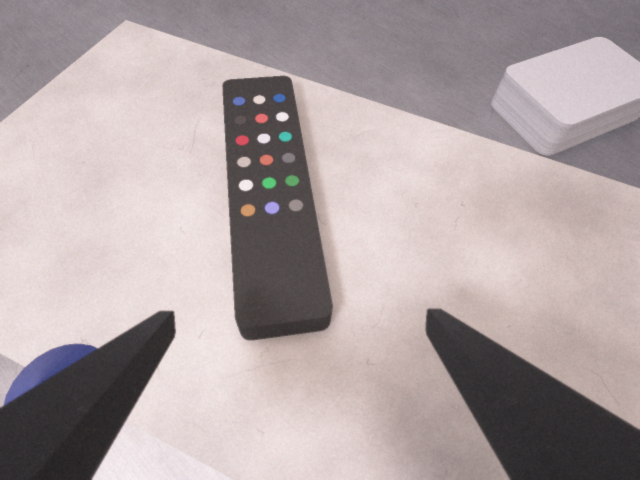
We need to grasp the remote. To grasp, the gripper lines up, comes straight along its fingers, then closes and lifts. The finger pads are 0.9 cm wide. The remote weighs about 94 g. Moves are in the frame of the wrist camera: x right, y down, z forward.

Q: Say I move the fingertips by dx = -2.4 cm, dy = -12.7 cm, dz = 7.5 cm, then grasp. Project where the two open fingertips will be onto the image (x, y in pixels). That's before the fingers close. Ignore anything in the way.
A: (178, 31) and (340, 34)

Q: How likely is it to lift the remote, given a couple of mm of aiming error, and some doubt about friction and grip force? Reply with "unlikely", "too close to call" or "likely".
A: unlikely
